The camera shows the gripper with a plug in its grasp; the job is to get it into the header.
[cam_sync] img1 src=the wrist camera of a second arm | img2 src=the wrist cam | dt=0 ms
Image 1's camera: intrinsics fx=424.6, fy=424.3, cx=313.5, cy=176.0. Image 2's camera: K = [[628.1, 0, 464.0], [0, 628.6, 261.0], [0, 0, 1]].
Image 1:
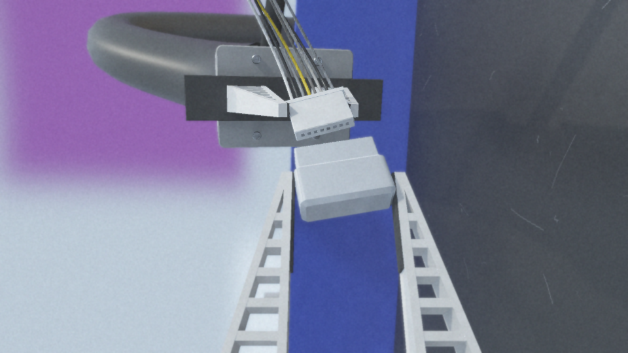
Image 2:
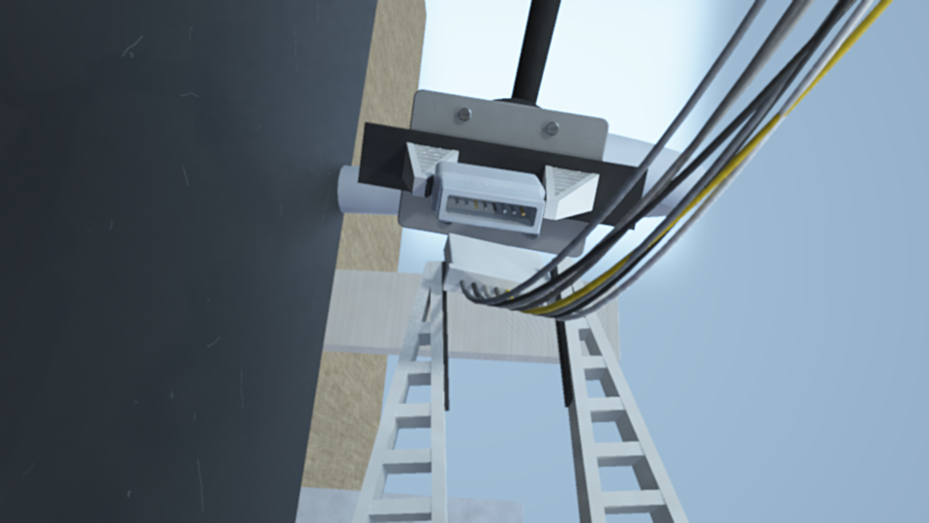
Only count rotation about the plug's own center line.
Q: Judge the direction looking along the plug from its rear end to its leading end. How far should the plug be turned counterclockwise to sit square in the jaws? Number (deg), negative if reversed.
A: 16
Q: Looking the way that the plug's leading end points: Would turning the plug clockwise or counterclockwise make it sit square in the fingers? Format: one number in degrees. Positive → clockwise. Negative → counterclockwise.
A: -16
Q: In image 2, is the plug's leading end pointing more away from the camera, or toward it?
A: Away
